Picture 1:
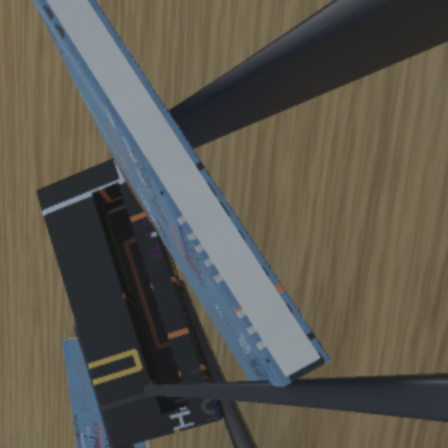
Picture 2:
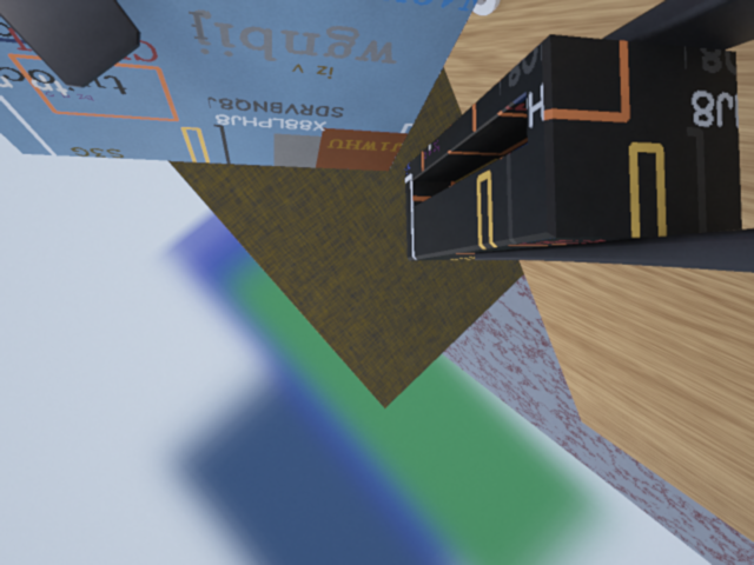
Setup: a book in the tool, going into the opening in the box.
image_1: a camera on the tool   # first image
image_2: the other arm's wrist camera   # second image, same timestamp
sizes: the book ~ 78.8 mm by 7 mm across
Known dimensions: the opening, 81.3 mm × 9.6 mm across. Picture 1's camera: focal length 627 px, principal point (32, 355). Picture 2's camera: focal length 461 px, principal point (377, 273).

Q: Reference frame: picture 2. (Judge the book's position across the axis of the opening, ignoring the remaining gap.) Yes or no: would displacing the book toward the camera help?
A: Yes
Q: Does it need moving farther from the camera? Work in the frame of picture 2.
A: No.
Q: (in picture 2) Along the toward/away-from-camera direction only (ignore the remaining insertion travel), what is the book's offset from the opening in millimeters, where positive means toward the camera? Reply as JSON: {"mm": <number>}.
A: {"mm": -6.5}
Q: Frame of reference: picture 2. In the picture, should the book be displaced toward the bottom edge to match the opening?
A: Yes
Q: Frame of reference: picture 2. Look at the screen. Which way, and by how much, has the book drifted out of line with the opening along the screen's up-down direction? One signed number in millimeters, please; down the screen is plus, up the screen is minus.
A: -18.9 mm
